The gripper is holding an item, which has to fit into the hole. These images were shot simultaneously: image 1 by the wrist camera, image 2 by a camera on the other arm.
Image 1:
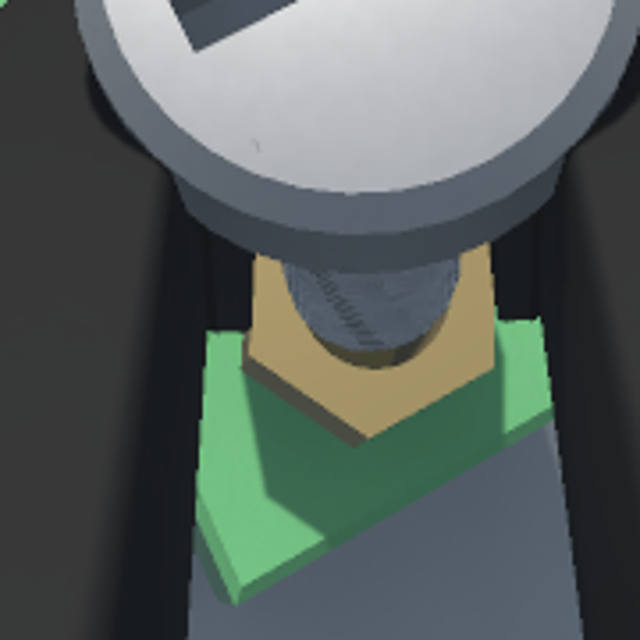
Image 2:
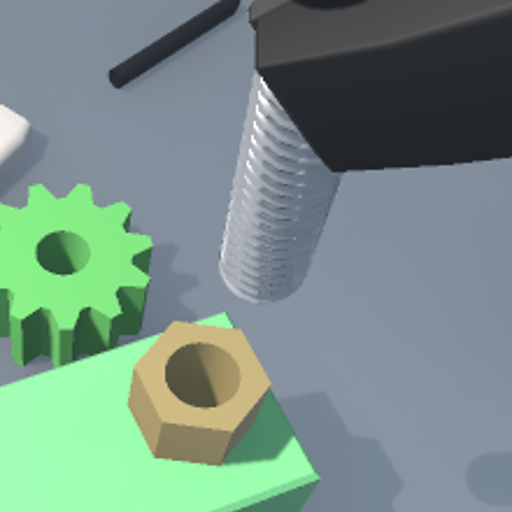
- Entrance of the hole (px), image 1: (374, 286)
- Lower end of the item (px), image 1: (371, 261)
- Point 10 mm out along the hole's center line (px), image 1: (389, 269)
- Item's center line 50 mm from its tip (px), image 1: (362, 15)
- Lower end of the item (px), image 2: (262, 266)
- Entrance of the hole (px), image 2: (202, 374)
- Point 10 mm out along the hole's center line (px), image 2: (213, 339)
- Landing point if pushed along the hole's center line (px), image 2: (217, 396)
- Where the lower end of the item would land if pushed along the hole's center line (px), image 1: (326, 319)

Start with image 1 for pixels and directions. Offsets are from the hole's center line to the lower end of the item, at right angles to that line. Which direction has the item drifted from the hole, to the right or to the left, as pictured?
It has drifted to the left.

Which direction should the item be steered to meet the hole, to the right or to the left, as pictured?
It should be steered to the right.

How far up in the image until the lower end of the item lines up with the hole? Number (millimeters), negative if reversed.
2.7

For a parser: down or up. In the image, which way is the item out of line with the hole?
down

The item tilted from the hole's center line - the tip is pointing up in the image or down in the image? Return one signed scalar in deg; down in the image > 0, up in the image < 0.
4

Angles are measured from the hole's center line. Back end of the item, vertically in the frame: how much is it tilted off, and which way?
4°, up

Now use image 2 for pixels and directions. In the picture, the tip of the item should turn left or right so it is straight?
left

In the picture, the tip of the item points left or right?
right
